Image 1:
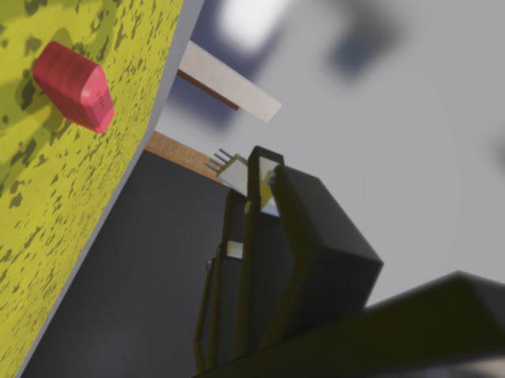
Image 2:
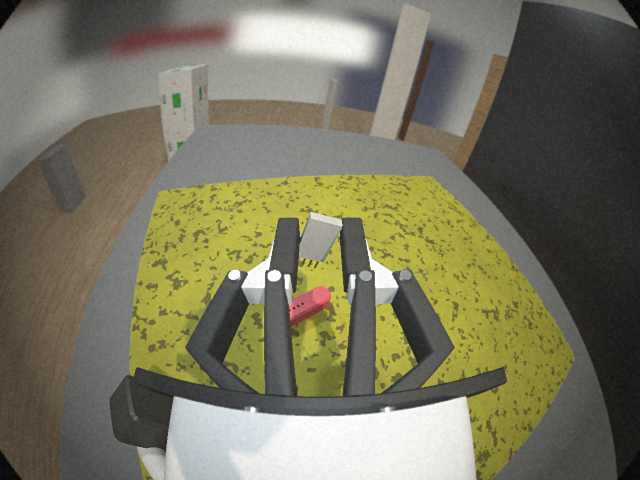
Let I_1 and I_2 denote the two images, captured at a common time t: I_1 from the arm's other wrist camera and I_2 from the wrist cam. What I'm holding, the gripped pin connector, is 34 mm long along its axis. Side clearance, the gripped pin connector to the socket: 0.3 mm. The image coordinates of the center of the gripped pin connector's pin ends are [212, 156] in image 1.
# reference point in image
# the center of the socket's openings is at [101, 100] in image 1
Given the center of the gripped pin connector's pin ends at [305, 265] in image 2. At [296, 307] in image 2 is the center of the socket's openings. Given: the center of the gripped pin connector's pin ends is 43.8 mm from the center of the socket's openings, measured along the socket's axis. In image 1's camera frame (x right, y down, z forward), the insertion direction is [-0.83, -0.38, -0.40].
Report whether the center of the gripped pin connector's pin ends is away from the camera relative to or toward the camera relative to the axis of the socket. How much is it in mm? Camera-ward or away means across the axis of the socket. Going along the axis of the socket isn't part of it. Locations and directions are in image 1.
away, 1.8 mm

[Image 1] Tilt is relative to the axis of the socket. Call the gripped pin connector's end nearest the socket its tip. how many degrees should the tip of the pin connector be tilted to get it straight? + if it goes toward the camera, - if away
-6.4°

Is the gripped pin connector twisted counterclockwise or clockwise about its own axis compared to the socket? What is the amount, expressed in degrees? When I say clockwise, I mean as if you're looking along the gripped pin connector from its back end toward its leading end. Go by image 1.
clockwise, 35.6°

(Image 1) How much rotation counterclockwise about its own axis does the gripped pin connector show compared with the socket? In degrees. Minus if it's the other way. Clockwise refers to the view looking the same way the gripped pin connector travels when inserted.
-35.6
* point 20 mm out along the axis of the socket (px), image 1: [157, 128]
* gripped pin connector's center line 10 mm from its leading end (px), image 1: [229, 168]
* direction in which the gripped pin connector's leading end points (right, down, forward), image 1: [-0.72, -0.47, -0.50]
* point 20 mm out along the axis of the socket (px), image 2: [298, 291]
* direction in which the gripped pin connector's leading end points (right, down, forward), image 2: [-0.32, 0.68, 0.66]
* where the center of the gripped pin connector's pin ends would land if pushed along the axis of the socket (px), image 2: [298, 305]
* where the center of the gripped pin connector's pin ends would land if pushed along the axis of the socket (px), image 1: [101, 102]

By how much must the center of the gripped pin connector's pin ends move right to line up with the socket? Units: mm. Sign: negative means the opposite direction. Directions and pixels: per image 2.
-1.4

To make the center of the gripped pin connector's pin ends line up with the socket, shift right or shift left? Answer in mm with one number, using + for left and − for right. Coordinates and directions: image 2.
1.4
